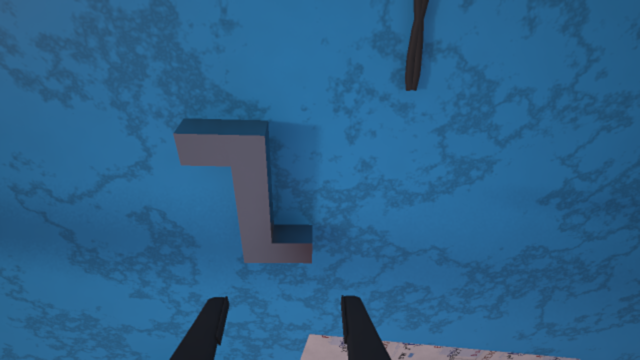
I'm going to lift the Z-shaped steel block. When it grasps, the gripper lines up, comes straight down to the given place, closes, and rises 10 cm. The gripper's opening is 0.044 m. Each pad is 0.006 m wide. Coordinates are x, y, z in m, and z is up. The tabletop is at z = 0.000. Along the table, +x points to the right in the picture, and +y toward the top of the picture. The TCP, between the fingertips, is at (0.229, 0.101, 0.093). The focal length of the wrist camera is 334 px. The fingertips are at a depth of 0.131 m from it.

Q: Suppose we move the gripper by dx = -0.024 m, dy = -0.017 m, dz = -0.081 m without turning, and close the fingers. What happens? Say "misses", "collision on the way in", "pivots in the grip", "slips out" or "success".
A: success

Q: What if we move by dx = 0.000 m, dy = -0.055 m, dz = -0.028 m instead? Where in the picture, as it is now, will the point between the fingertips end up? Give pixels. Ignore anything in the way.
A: (294, 314)

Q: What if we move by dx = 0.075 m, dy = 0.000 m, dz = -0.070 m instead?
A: (425, 188)
